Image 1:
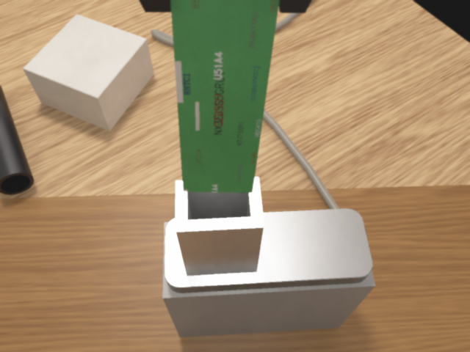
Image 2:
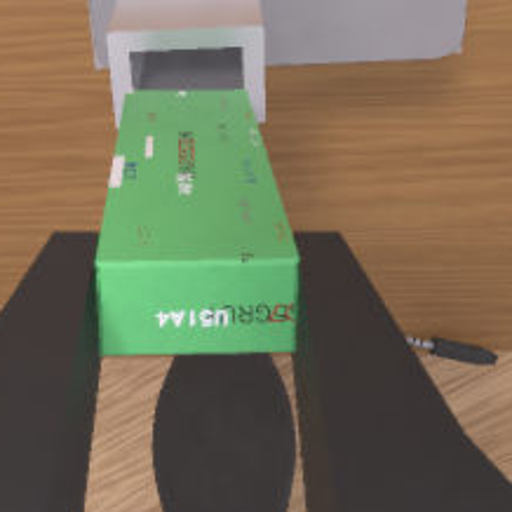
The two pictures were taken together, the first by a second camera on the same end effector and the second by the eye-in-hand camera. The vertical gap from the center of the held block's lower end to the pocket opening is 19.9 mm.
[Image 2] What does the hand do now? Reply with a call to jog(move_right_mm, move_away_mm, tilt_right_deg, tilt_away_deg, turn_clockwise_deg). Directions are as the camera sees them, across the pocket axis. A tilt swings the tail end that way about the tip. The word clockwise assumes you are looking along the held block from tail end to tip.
jog(-0.3, -1.1, -2, 7, -3)
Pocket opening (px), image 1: [218, 203]
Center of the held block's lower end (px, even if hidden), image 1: [218, 178]
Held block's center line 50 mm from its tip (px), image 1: [222, 58]
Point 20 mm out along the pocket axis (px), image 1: [217, 175]
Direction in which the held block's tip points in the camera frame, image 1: [-0.05, 0.62, 0.79]
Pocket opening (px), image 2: [187, 78]
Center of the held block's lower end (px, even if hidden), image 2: [186, 120]
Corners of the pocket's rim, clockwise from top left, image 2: [128, 51], [243, 46], [244, 104], [134, 109]
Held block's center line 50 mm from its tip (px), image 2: [192, 217]
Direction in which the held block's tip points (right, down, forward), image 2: [-0.04, -0.37, 0.93]
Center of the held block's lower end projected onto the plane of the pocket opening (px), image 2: [188, 83]
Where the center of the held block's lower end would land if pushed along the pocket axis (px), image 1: [219, 206]
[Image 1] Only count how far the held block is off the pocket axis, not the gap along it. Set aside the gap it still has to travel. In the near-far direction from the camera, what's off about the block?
It's too near the camera.
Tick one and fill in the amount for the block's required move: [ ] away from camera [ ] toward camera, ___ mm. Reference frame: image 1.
Away from camera, 1.1 mm
